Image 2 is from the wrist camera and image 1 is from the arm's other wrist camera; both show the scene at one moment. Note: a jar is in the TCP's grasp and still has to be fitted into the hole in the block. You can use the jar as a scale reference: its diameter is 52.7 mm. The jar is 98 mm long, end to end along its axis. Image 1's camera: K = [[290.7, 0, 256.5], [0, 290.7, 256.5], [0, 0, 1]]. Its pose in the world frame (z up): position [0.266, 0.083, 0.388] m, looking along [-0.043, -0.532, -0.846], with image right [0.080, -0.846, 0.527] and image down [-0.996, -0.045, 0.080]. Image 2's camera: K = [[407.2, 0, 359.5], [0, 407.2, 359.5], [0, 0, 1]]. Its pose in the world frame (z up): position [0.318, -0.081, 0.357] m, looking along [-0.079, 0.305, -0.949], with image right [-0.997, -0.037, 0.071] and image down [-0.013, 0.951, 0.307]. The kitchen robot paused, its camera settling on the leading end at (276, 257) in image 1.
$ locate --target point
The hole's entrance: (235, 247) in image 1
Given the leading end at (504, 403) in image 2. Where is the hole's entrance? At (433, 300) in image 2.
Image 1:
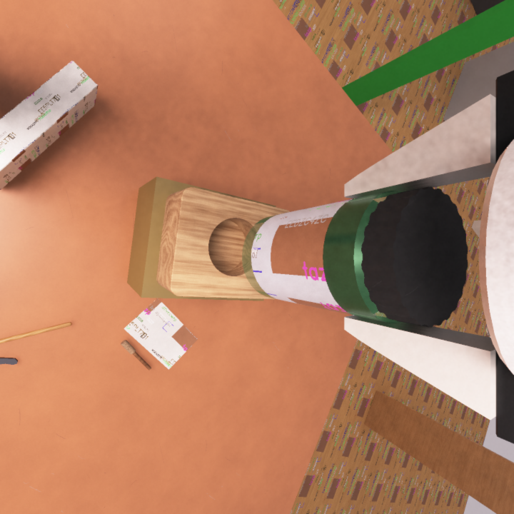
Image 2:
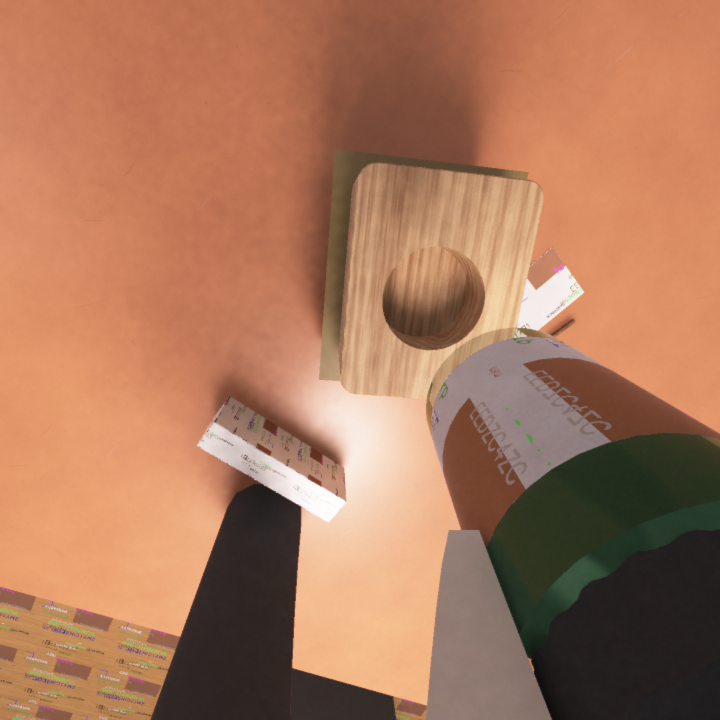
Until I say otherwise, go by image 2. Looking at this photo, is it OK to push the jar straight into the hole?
No. Tilt the jar's rear end 5 deg right, pivoting on its leading end. Shift the jar 2.1 mm left and 18.7 mm toward the top of the picture. Then slide it straight in.
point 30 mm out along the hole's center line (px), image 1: (252, 249)
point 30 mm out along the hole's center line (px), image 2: (449, 311)
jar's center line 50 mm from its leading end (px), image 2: (580, 499)
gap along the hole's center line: 91.9 mm
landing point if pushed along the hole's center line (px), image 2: (435, 334)
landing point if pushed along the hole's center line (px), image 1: (217, 248)
